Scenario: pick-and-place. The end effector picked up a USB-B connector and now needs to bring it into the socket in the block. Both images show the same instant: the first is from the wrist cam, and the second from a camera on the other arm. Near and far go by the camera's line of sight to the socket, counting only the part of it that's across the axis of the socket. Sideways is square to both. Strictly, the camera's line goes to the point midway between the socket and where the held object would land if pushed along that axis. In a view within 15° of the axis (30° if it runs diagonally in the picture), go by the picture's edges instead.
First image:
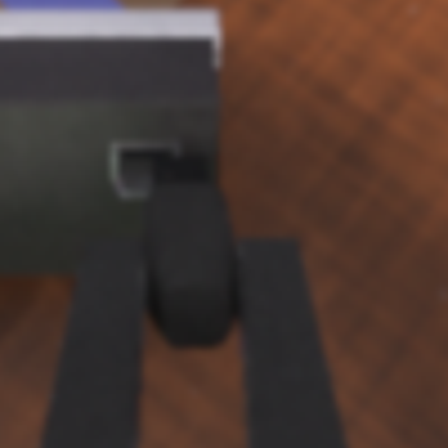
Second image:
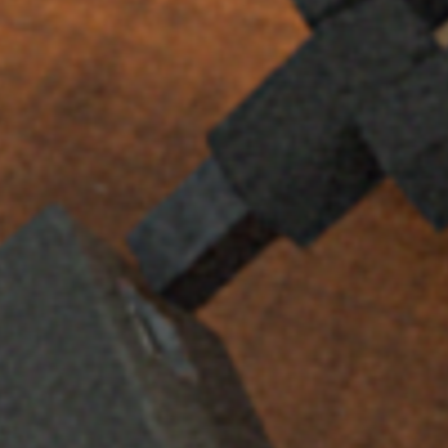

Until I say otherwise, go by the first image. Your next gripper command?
Tilt the USB-B connector's back end 3 deg left and 4 deg to the far side, pivoting on its leading end. Shift the USB-B connector 5.1 mm left. Then push it straight in.

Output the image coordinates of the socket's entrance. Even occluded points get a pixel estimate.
[144, 169]

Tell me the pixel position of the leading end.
[179, 178]

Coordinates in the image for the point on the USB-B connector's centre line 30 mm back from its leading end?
[195, 304]

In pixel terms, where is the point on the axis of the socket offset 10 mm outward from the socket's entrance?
[143, 209]

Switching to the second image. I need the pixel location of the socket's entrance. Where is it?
[159, 334]

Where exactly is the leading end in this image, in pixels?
[160, 281]

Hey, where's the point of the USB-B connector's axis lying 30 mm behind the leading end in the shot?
[405, 54]

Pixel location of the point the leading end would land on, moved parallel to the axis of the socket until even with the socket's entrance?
[142, 296]

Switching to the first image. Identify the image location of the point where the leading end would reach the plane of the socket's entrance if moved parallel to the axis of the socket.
[179, 169]

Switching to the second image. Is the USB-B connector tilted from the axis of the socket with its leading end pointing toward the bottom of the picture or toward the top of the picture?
down

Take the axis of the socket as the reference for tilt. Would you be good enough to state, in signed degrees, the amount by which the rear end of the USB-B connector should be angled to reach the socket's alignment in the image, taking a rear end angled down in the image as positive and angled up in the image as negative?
+5°
